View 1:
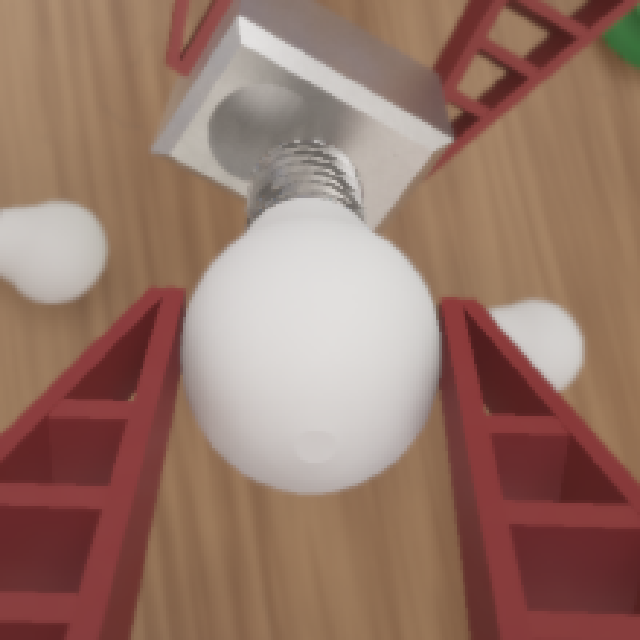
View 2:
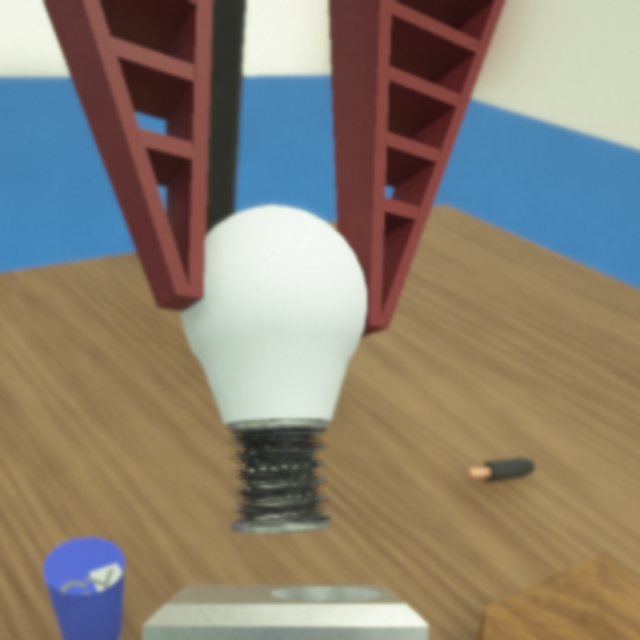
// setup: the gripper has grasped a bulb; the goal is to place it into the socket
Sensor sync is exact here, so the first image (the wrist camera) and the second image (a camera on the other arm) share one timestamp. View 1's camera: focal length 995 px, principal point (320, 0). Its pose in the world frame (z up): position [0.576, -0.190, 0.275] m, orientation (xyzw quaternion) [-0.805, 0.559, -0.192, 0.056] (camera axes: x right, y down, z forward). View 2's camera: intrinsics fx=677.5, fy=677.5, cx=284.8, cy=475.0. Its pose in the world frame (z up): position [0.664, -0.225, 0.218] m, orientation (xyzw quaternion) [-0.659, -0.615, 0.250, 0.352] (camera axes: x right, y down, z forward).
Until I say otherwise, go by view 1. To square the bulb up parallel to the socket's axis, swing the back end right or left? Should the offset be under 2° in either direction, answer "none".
Left

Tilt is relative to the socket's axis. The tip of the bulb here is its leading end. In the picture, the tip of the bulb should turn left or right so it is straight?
right

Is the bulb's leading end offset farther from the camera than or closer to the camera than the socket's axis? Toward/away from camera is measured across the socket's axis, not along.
Farther

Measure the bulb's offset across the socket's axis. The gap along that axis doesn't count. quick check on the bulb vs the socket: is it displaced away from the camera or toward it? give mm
away from the camera, 1.8 mm

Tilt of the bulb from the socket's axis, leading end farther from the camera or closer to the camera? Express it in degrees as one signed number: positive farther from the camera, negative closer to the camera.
1
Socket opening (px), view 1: (264, 135)
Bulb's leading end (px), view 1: (304, 186)
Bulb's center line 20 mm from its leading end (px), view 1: (308, 287)
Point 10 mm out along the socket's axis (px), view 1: (258, 175)
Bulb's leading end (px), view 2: (281, 528)
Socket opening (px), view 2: (325, 593)
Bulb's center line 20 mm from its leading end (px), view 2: (276, 377)
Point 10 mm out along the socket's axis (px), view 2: (325, 517)
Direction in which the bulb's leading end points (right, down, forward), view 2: [0.03, 1.00, 0.00]
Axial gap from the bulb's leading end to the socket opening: 8.6 mm
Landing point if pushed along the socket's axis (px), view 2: (281, 594)
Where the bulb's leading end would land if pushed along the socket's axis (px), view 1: (306, 151)
